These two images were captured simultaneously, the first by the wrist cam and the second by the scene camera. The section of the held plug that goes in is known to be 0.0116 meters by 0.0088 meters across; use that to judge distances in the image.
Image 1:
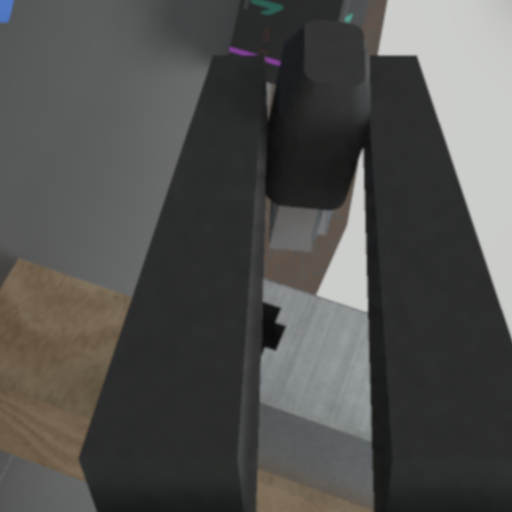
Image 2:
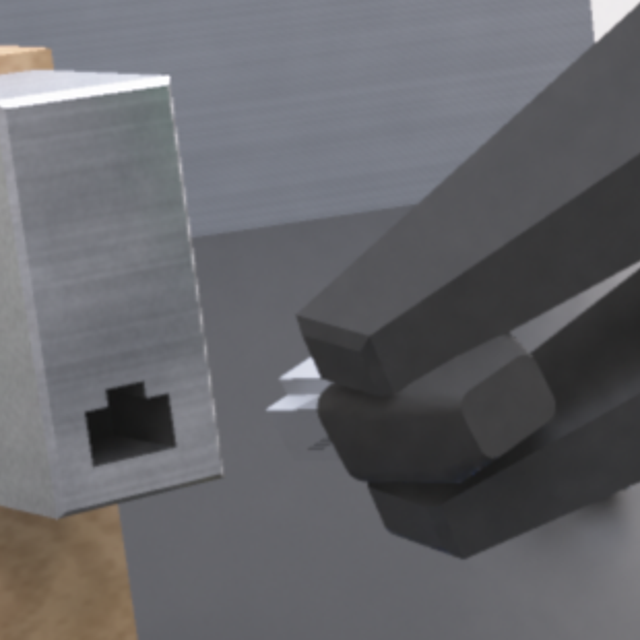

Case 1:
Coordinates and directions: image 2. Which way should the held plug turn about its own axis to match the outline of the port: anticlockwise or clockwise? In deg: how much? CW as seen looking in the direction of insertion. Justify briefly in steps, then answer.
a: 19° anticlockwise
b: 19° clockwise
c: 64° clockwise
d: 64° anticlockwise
Across its leading end, its midline runs from [298, 376] to [333, 441]
Matched to the port, that would run from [308, 371] to [322, 445]
So it's rolled about 19° anticlockwise
Answer: b
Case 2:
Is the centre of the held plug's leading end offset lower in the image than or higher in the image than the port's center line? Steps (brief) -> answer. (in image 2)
Leading end at [315, 408], port at [131, 429]
Gap along the axis ≈ 41.4 mm
Pushed straight in, it lands at [126, 376]
Its miss has a component of 51.7 px toward the top of the picture
Scale that way ≈ 7.95 px/mm
Offset = 51.7 / 7.95 = 6.5 mm
Answer: Higher
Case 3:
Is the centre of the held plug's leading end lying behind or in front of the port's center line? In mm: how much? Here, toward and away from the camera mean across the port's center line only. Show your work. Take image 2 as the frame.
Image 2: leading end at [315, 408], port at [131, 429]
Image 1: leading end at [290, 219], port at [252, 328]
Let g be the gap along the axis, d the offset away from image 2's camera, and s the offset downward in image 2
s ≈ -6.5 mm
In image 2 it looks 19.9 mm out along the axis: 0.52 g + 0.85 d + 0.01 s = 19.9
In image 1 it looks 16.7 mm out along the axis: 0.46 g - 0.65 d + 0.6 s = 16.7
Solving: g = 41.8 mm, d = -2.1 mm
Answer: In front, 2.1 mm
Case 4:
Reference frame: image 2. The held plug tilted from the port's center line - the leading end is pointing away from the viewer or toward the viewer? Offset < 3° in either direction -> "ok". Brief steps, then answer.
If it were straight, the held plug would be seen about 35° from end-on
It's seen about 31° from end-on
Its back end leans 35 - 31 = 4° toward the viewer, so its leading end points away from the viewer
Answer: Away
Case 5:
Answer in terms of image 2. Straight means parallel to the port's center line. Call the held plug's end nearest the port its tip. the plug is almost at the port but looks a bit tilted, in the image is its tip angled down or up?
its tip is angled down.
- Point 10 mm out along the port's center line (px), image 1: [252, 302]
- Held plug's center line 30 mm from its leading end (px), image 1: [322, 99]
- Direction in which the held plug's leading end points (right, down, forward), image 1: [-0.16, 0.63, 0.76]
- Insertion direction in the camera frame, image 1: [-0.04, 0.64, 0.77]
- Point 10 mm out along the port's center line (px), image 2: [174, 438]
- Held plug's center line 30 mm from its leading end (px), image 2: [458, 406]
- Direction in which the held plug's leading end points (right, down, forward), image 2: [-0.68, -0.04, 0.74]
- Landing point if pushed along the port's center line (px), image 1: [285, 342]
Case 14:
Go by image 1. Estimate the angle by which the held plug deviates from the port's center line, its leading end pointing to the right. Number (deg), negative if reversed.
-7
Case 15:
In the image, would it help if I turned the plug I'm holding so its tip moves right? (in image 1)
Yes
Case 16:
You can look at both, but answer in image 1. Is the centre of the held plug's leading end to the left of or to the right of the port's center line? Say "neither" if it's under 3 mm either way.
Right
